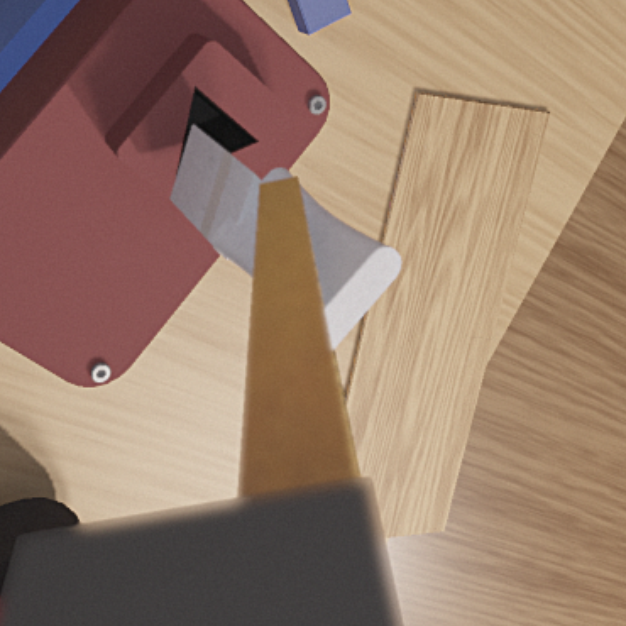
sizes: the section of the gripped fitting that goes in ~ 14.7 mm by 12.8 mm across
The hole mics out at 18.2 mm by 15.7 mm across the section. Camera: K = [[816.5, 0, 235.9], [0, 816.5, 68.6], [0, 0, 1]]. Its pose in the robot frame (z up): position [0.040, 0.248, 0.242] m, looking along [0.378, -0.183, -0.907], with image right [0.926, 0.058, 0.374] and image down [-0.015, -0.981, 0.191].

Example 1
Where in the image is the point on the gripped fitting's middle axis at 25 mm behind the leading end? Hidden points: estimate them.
(264, 220)
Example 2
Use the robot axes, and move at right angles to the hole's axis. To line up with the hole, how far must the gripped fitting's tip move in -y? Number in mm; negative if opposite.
-3.9
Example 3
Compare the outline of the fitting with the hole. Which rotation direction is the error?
Clockwise
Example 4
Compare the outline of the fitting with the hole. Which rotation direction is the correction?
Counterclockwise
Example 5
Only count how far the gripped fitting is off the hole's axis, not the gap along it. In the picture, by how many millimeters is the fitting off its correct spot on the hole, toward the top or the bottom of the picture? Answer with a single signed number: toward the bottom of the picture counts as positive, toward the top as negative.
+3.7 mm
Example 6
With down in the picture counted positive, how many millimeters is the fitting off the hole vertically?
3.7 mm
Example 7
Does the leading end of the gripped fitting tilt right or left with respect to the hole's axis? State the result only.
left
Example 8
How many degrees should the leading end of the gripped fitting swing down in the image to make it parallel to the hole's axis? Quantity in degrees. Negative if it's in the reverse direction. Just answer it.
5
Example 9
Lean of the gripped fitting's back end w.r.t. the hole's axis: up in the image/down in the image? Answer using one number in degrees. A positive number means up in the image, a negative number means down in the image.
-5
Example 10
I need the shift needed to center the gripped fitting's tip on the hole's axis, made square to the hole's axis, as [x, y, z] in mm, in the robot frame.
[3.6, 3.9, 0.0]
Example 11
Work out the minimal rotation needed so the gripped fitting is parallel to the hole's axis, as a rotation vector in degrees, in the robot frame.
[-4, -5, 0]
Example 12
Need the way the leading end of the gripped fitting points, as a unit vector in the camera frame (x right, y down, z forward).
[-0.44, -0.26, 0.86]
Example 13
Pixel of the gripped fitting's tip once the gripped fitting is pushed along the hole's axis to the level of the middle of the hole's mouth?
(191, 156)
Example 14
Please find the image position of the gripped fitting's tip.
(200, 163)
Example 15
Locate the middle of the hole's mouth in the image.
(210, 135)
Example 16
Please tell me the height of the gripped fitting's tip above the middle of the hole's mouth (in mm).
5.0 mm
